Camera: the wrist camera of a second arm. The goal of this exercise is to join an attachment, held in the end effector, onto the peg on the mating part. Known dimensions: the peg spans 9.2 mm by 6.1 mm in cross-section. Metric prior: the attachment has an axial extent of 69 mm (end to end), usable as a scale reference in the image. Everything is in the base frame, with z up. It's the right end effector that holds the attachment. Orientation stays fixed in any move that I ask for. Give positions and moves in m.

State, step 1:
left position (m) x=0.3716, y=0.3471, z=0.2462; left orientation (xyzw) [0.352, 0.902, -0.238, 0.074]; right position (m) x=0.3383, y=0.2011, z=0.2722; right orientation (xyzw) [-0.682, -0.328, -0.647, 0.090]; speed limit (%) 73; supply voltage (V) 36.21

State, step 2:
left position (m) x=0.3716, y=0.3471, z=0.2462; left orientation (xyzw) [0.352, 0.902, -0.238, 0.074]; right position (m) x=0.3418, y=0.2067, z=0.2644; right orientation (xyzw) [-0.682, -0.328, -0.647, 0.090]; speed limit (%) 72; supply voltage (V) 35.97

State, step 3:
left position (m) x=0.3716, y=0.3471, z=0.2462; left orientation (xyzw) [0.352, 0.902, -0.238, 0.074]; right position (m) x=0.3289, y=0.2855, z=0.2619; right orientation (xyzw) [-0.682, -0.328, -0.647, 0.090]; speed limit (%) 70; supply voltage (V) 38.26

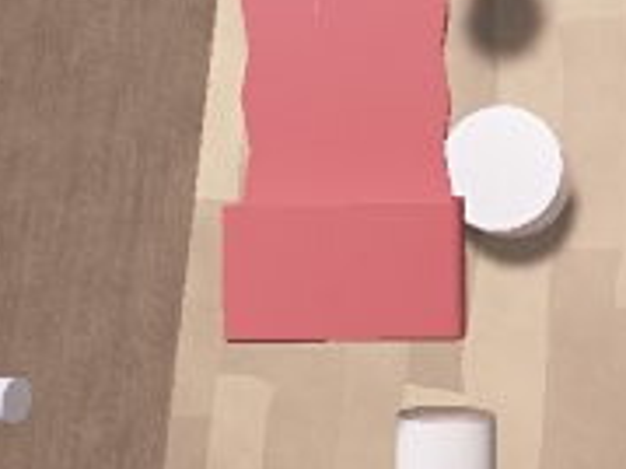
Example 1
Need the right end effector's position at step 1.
x=0.3383, y=0.2011, z=0.2722
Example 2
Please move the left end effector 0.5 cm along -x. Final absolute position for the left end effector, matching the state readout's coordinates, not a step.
x=0.3666, y=0.3471, z=0.2462
